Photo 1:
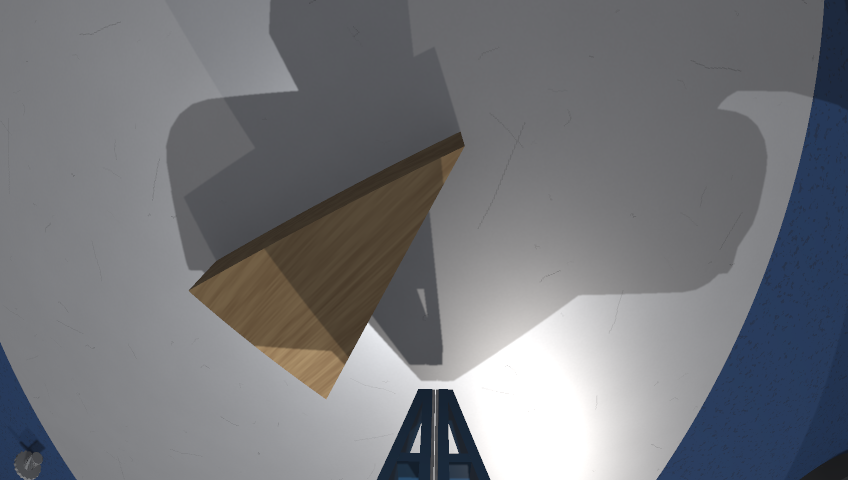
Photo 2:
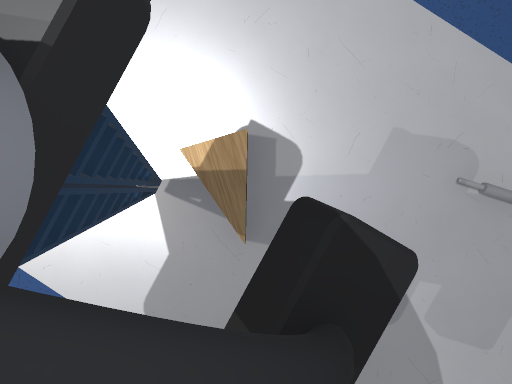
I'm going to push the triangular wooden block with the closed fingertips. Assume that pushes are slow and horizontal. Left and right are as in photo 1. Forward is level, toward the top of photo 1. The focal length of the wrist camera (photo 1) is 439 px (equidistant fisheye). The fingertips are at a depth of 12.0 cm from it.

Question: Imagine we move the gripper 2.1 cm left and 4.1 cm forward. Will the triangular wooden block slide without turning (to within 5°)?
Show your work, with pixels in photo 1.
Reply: The push goes from (435, 397) to (352, 271).
In photo 1, it goes mostly up.
The center of mass is at (319, 277).
The push's line passes right of the center of mass.
Pushing up, right of the center of mass, turns it counterclockwise.
Answer: No

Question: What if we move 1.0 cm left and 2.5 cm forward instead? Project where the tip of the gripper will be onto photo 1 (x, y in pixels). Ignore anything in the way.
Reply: (395, 328)
